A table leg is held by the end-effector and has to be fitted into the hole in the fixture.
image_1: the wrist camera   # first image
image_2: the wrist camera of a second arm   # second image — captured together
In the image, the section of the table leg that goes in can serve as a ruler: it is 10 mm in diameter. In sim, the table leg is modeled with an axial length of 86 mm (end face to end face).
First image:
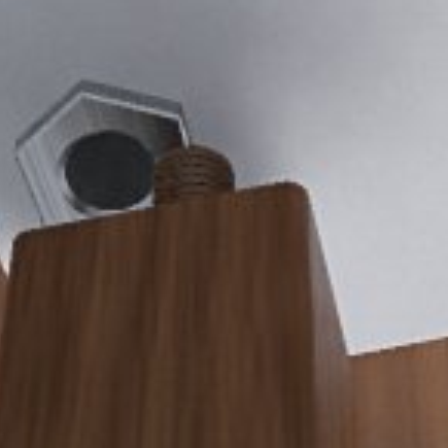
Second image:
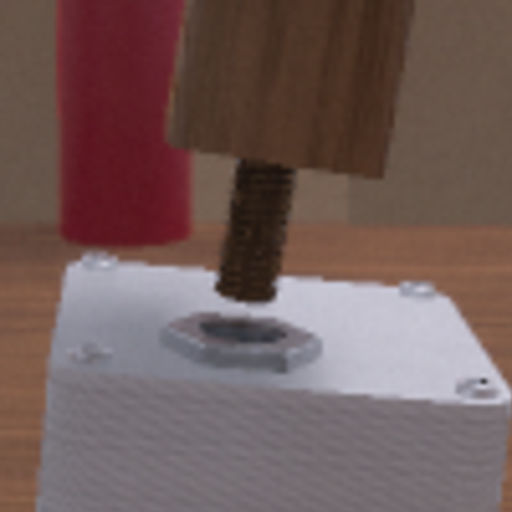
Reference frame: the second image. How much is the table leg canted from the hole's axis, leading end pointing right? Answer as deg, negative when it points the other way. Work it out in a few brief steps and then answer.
Leading end at [244, 295]
30 mm back along its center line: [277, 103]
If it were straight, that would be at [264, 100]
The difference has a component of 13.7 px right
At about 6.68 px/mm, that's 13.7 / 6.68 = 2.1 mm
Its back end leans asin(2.1 / 30) = 4° that way, so its leading end points left
Final answer: -4

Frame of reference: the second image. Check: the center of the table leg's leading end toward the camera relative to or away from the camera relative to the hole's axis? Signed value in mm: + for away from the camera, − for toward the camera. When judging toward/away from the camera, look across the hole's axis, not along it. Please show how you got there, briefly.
The second image: leading end at [244, 295], hole at [242, 331]
The first image: leading end at [194, 176], hole at [110, 177]
Let g be the gap along the axis, d the offset away from the second image's camera, and s the offset to the right in the second image
s ≈ -0.2 mm
In the second image it looks 5.4 mm out along the axis: 0.97 g + 0.24 d = 5.4
In the first image it looks 10.0 mm across the axis (right is positive): 0.97 d + 0.26 s = 10.0
Solving: g = 3.0 mm, d = 10.4 mm
Final answer: +10.4

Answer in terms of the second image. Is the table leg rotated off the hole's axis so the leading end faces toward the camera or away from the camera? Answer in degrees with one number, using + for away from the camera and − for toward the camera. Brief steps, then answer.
If it were straight, the table leg would be seen about 77° from end-on
It's seen about 75° from end-on
Its back end leans 77 - 75 = 2° toward the camera, so its leading end points away from the camera
Final answer: +2

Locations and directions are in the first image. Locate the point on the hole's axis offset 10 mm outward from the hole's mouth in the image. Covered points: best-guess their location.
[107, 226]

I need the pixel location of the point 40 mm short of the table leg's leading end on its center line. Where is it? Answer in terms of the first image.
[187, 426]

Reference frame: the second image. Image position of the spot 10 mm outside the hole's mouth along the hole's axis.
[249, 264]

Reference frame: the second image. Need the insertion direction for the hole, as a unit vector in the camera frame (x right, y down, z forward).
[-0.10, 0.99, 0.12]

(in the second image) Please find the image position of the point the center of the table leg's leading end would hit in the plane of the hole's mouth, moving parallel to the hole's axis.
[242, 314]

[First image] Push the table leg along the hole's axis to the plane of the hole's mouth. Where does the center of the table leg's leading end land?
[194, 162]

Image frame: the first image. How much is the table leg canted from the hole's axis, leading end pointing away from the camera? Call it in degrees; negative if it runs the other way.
-4
